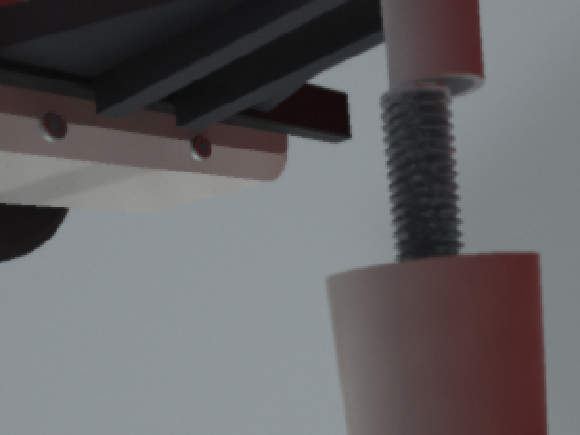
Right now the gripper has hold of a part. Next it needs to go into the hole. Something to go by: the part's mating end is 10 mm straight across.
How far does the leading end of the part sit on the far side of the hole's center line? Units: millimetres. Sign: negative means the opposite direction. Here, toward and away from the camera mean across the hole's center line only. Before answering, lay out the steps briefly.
Tip at [414, 93], hole at [437, 88]
Gap along the axis ≈ 1.3 mm
Pushed straight in, it lands at [413, 83]
Its miss has a component of 8.2 px to the near side
Scale that way ≈ 2.01 px/mm
Offset = 8.2 / 2.01 = 4.1 mm
Final answer: -4.1

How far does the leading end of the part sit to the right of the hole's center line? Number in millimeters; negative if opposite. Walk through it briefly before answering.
Tip at [414, 93], hole at [437, 88]
Gap along the axis ≈ 1.3 mm
Pushed straight in, it lands at [413, 83]
Its miss has a component of 22.7 px left
Scale that way ≈ 7.34 px/mm
Offset = 22.7 / 7.34 = 3.1 mm
Final answer: -3.1

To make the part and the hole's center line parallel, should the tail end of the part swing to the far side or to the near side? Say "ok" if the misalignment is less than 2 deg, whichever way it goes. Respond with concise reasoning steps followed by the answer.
If it were straight, the part would be seen about 75° from end-on
It's seen about 75° from end-on
Its tail end leans 75 - 75 = 0°
Final answer: ok
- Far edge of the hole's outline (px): [437, 98]
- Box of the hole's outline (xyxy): [399, 76, 474, 99]
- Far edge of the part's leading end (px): [415, 102]
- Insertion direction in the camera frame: [-0.10, -0.99, -0.09]
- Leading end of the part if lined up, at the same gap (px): [437, 98]
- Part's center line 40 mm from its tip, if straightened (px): [440, 386]
